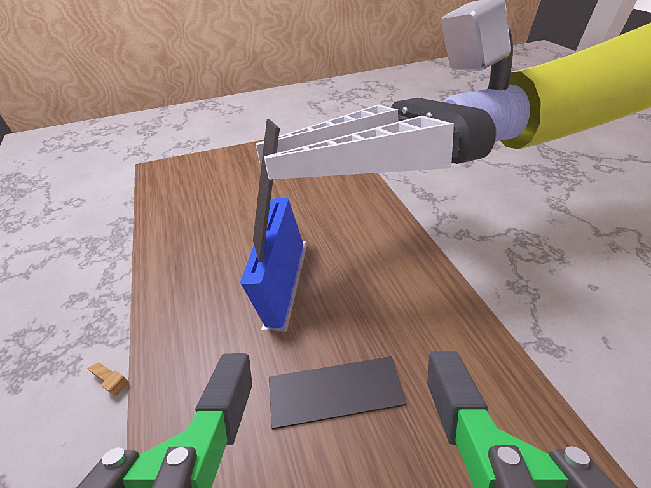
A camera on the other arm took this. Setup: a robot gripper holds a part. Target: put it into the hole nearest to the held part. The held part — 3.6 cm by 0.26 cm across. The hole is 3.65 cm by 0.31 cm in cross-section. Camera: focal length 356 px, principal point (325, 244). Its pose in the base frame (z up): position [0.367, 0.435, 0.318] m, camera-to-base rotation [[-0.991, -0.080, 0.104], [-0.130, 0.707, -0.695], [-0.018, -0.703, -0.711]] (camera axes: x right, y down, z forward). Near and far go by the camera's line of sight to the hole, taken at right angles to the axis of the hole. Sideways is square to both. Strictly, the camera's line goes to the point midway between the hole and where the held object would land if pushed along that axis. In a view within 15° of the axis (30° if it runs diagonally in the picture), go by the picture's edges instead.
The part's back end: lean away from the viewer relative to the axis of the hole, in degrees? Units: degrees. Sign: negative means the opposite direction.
10.2
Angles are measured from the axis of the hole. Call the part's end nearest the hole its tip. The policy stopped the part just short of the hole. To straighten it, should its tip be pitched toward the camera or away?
Its tip should be pitched away from the camera.
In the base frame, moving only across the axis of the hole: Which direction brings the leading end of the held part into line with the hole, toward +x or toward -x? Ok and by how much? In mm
+x, 0.1 mm
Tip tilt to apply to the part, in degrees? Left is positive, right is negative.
-27.8°
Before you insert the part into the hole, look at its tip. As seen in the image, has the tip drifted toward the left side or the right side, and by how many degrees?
The left side, 27.8 degrees
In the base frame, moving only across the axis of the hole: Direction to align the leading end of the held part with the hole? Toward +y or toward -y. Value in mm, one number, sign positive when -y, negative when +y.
0.1
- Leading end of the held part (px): (257, 250)
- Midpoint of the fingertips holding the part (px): (262, 160)
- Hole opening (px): (259, 254)
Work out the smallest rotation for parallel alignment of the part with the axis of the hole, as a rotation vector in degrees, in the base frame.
[-22, 19, 4]
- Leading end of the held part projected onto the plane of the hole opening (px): (259, 254)
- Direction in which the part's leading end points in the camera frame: [-0.18, 0.90, 0.40]
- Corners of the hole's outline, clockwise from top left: (263, 238), (266, 238), (254, 272), (250, 273)
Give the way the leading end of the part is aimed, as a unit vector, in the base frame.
[0.15, 0.38, -0.91]
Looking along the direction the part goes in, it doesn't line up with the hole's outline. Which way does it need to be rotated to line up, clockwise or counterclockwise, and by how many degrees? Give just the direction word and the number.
clockwise 25.2
